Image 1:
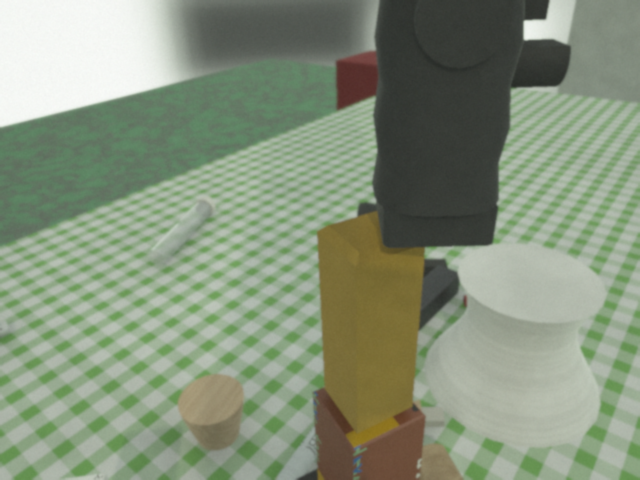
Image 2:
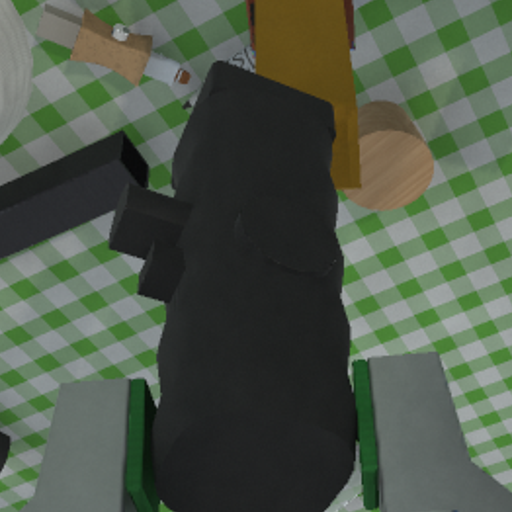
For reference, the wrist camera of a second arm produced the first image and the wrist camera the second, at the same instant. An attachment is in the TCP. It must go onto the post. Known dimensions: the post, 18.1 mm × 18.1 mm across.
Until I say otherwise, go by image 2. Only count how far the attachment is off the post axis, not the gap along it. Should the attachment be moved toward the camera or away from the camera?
away from the camera
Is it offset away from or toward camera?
Toward
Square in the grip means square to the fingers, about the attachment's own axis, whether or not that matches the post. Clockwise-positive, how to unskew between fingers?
-29°
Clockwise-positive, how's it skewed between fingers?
+29°
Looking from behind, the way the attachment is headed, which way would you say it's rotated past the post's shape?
Clockwise.
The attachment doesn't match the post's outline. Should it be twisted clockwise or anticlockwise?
anticlockwise
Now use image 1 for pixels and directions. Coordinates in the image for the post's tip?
[369, 229]
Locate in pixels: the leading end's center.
[429, 221]
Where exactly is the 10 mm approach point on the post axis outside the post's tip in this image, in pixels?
[370, 190]
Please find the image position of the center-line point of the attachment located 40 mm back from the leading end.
[446, 24]
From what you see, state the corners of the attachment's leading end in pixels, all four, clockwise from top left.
[375, 200], [468, 198], [495, 246], [383, 248]
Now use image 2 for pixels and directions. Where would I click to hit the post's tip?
[310, 159]
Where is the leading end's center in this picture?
[252, 132]
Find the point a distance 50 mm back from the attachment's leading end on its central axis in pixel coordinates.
[253, 335]
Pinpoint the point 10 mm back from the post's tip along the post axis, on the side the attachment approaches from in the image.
[313, 192]
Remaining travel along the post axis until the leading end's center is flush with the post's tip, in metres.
0.0035 m
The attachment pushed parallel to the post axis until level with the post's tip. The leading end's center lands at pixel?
[251, 121]
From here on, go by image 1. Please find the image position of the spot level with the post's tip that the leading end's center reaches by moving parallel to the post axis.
[428, 235]
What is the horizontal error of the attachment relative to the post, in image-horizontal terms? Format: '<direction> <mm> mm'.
right 13.2 mm
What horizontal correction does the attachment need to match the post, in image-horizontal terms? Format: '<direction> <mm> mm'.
left 13.2 mm
